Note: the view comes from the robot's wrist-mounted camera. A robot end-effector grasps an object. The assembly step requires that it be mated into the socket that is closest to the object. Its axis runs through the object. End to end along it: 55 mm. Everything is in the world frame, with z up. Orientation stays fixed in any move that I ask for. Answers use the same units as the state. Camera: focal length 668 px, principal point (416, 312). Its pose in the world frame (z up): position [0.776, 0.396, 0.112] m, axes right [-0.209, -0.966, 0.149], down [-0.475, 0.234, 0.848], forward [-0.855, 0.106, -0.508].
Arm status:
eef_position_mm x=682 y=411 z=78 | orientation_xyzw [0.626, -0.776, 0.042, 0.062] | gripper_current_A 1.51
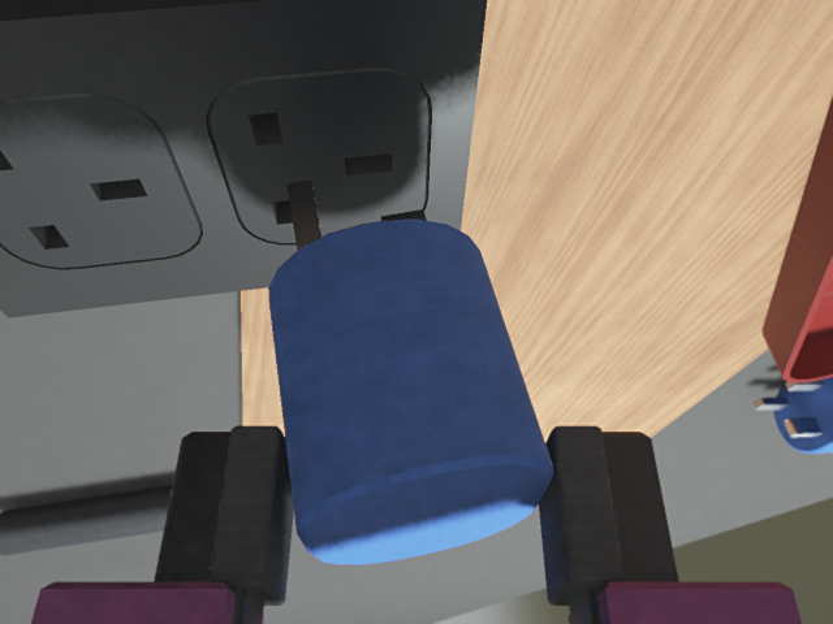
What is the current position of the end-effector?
x=682 y=411 z=78
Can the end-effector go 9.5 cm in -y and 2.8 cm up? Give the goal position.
x=682 y=316 z=106
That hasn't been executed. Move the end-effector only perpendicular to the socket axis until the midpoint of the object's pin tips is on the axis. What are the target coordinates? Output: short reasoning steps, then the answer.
Now at x=682 y=411 z=78
Move by x=5 y=4 z=0
x: 682 + 5 = 687
y: 411 + 4 = 415
z: 78 + 0 = 78
=> x=687 y=415 z=78
